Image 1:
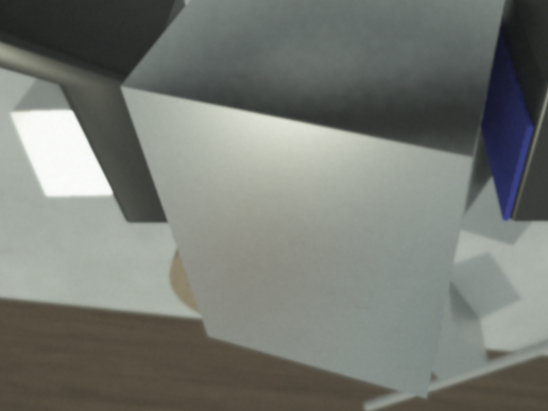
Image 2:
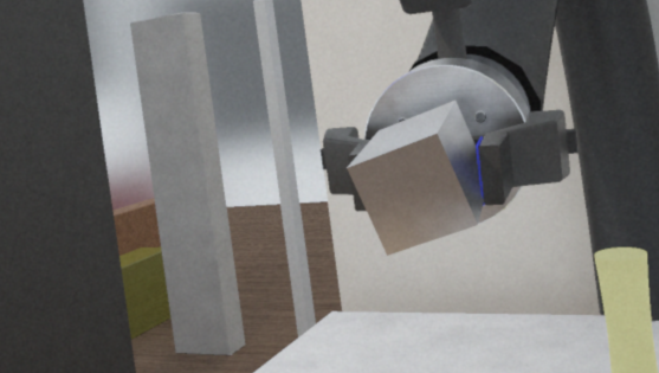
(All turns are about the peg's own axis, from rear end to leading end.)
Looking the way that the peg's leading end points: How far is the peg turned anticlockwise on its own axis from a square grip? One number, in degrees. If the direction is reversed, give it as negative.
-17

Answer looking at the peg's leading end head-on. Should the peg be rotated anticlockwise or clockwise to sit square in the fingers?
clockwise

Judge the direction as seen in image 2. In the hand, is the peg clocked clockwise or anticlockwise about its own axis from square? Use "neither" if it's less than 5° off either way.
anticlockwise

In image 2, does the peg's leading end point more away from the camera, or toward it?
toward
